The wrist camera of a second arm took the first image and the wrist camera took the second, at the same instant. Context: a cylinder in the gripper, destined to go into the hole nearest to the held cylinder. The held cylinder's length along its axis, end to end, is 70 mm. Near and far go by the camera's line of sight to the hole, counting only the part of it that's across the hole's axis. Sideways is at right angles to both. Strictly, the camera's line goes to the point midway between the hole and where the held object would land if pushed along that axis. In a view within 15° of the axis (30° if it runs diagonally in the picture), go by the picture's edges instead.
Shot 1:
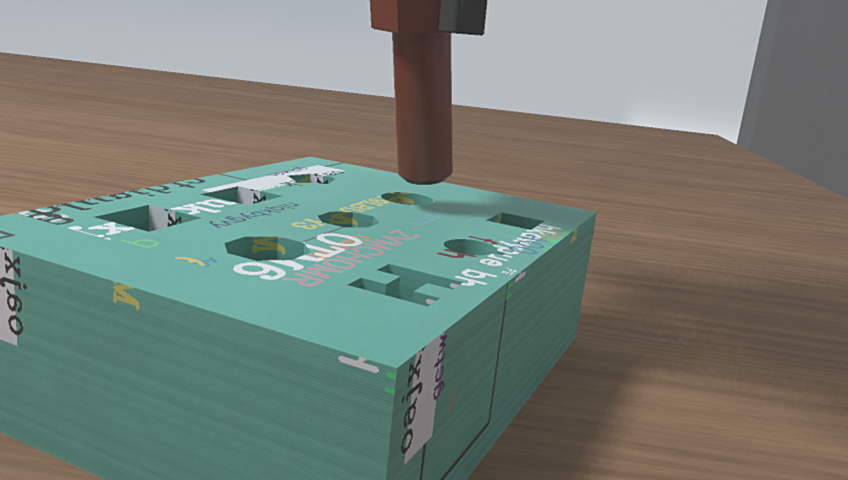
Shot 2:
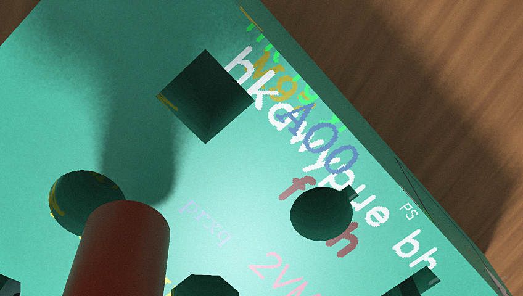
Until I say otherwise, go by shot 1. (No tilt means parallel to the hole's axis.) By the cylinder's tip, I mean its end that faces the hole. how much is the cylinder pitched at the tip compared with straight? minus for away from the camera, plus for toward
-7°
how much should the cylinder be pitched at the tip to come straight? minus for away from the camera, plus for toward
+7°
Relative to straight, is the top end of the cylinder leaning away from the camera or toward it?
It leans 7 degrees toward the camera.
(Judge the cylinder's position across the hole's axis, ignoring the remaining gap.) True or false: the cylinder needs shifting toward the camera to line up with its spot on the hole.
False
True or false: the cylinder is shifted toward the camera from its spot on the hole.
True
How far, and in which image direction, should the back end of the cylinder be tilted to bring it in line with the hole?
7° to the right
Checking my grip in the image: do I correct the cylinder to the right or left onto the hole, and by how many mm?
Left, 4.8 mm
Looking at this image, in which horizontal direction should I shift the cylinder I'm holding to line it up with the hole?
To the left.
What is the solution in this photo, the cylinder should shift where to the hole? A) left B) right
A
